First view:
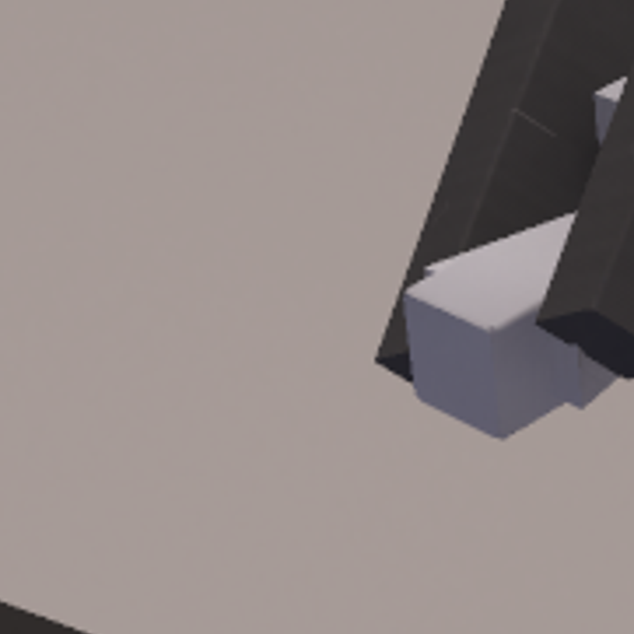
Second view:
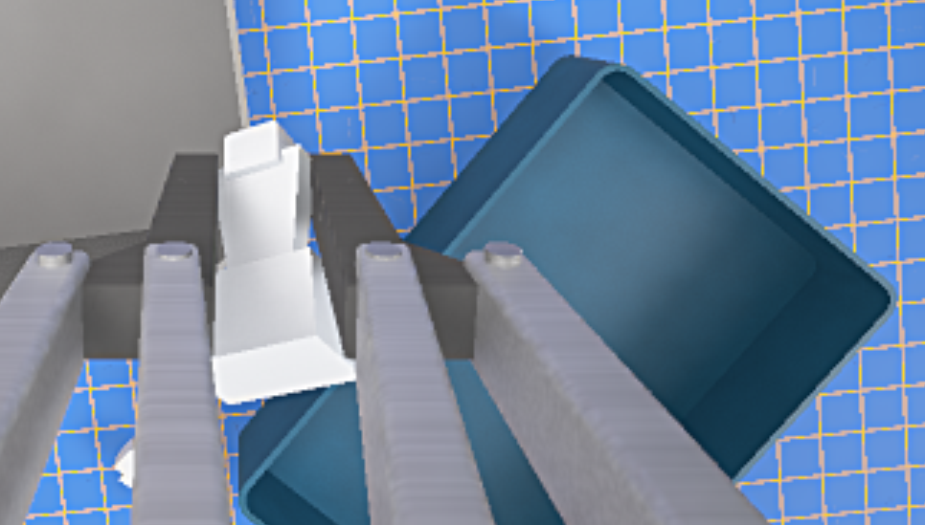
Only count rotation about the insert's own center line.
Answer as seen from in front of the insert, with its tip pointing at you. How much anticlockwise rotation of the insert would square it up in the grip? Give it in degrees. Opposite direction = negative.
+29

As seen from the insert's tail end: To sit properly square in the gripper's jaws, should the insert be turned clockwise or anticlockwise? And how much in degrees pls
clockwise, 29°

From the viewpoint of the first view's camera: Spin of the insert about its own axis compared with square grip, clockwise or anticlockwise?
clockwise

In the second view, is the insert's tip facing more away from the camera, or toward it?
away
